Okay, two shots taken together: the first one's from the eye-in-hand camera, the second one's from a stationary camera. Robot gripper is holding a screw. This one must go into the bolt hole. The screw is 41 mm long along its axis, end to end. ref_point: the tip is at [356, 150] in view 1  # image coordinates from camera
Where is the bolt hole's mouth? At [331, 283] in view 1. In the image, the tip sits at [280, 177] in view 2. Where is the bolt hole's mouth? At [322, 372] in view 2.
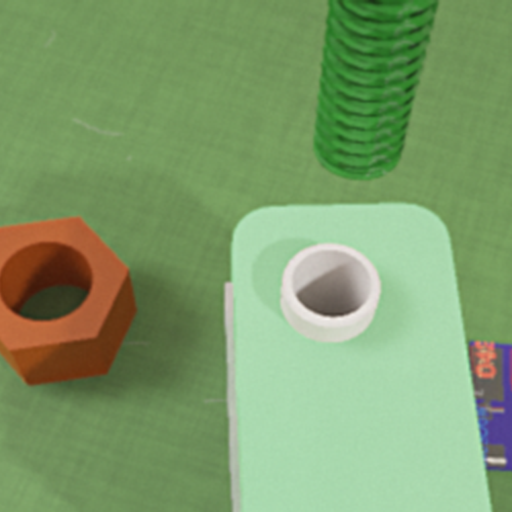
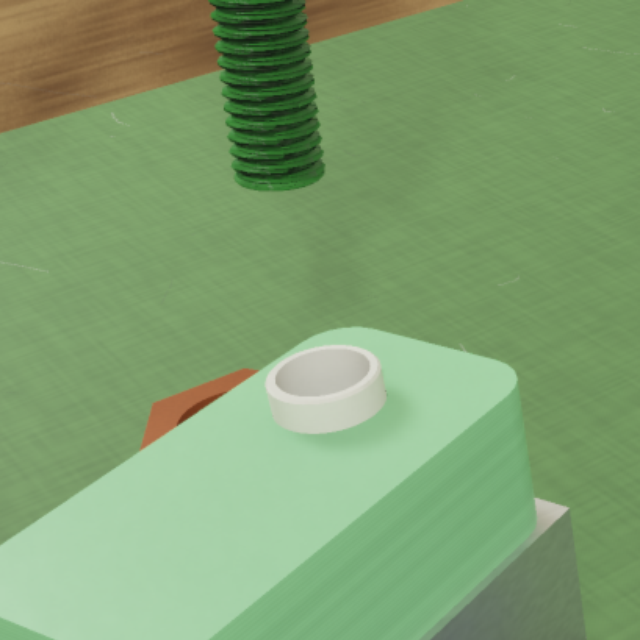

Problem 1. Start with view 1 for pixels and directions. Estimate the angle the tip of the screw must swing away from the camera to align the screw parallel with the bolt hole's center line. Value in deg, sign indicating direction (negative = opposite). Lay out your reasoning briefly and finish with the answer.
If it were straight, the screw would be seen about 44° from end-on
It's seen about 49° from end-on
Its back end leans 49 - 44 = 5° away from the camera, so its tip points toward the camera
=> 5
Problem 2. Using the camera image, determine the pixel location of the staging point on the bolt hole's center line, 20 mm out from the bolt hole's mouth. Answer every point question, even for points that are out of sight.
[347, 200]
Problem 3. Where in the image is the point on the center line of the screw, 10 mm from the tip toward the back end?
[368, 81]
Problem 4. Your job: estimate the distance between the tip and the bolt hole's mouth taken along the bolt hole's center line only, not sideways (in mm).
29.7 mm
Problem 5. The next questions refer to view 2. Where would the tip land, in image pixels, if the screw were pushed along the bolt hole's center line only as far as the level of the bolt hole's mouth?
[322, 372]
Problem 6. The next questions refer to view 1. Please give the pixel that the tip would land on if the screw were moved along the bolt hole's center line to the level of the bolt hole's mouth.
[331, 283]
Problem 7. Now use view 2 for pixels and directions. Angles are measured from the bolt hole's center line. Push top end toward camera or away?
toward
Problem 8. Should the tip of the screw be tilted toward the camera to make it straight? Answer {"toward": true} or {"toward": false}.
{"toward": false}
